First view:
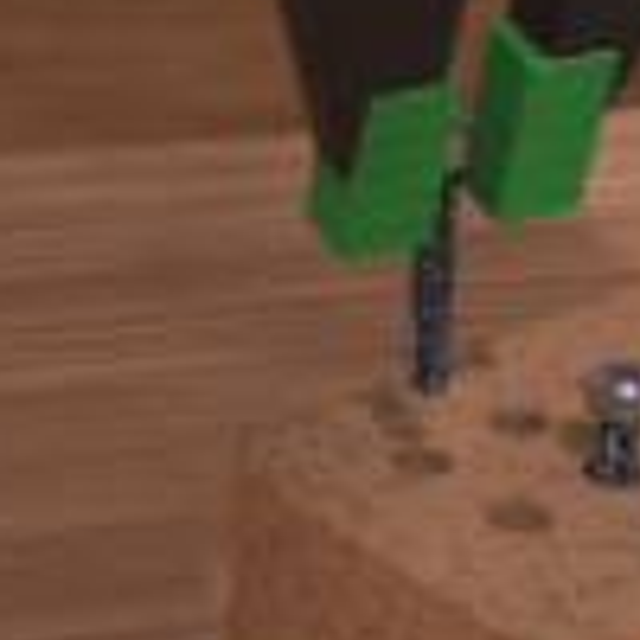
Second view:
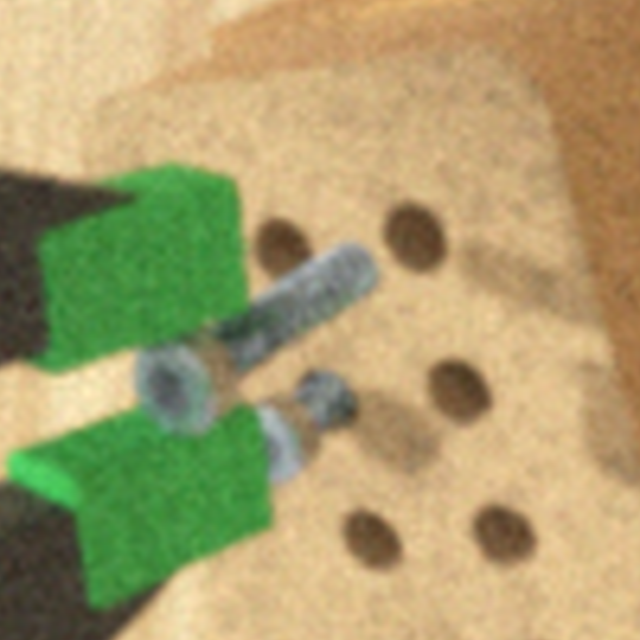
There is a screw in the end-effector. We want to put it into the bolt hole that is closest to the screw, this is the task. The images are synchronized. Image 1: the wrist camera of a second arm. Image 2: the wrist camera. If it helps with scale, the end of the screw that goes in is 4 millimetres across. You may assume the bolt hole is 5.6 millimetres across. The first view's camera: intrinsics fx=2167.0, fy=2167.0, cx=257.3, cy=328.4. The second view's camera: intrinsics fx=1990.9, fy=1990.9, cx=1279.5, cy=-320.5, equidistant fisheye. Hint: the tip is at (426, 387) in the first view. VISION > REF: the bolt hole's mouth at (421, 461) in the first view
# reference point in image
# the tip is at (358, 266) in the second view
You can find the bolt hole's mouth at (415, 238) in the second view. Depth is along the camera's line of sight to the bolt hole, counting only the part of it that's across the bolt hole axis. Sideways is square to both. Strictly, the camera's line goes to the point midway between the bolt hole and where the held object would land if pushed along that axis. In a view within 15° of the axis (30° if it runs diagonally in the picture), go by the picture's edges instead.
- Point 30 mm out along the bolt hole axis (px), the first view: (437, 144)
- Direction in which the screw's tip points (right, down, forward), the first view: [-0.01, 0.90, 0.44]
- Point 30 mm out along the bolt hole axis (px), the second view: (200, 383)
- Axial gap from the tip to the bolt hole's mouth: 7.8 mm
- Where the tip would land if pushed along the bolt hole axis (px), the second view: (407, 234)
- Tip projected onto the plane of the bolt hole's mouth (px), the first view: (422, 465)
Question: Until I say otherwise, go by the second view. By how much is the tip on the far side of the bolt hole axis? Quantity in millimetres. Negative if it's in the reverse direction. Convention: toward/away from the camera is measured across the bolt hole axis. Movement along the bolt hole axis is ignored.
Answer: 0.4
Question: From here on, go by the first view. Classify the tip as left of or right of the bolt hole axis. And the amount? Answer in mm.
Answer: Right, 0.1 mm
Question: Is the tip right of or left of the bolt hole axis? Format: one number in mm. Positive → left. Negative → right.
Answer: -0.1
